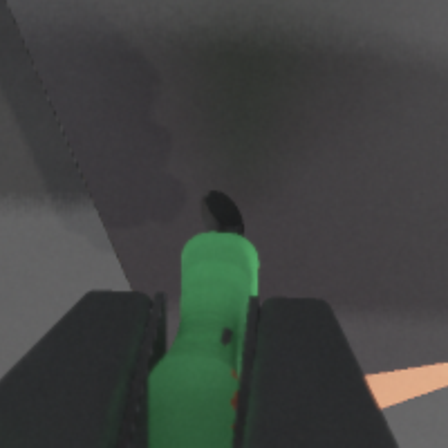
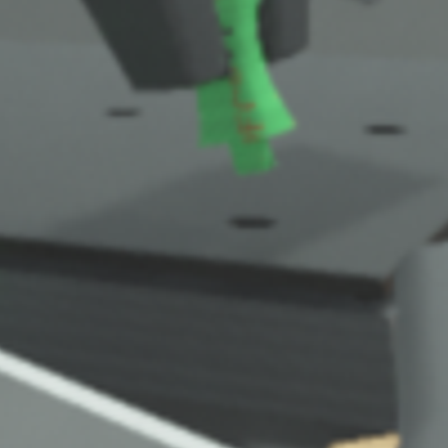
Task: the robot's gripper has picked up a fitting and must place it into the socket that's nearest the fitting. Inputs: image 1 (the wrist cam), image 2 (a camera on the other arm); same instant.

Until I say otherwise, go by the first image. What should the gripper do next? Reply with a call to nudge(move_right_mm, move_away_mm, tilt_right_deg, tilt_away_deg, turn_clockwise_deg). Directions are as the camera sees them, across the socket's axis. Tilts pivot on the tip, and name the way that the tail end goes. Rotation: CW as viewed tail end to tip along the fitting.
nudge(-1.2, -1.2, 2, 14, -16)
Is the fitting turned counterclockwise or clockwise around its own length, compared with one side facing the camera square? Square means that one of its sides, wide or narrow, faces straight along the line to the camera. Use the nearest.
counterclockwise
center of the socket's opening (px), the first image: (222, 218)
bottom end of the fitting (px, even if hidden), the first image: (223, 280)
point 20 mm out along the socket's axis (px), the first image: (204, 343)
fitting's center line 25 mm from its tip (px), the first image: (198, 417)
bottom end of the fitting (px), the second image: (255, 170)
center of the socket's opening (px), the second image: (250, 222)
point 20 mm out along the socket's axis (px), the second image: (237, 106)
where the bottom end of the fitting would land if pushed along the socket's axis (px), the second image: (261, 221)
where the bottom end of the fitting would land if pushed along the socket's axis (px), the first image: (230, 227)
